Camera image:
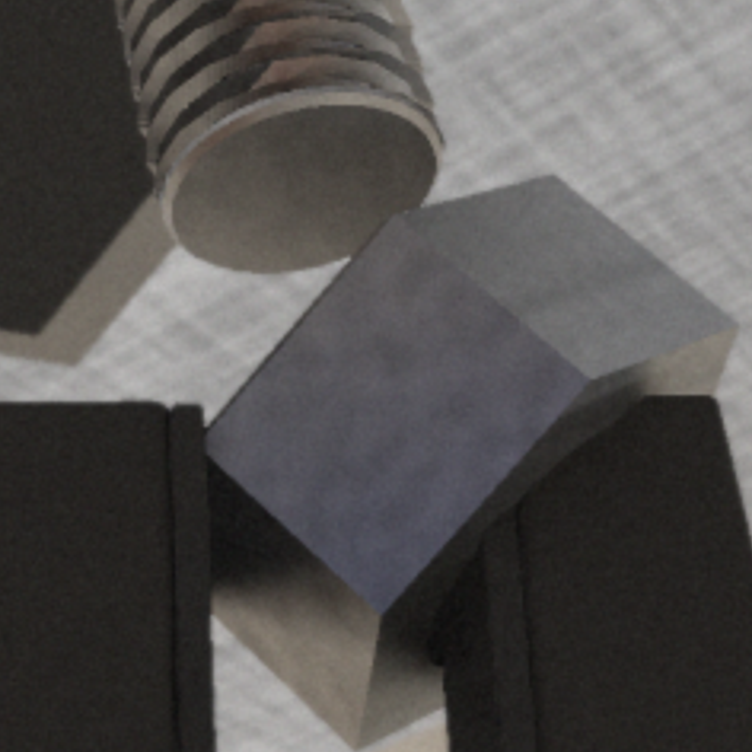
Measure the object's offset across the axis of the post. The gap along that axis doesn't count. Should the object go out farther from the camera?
No

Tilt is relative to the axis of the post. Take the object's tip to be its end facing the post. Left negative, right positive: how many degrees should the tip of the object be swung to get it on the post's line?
32°
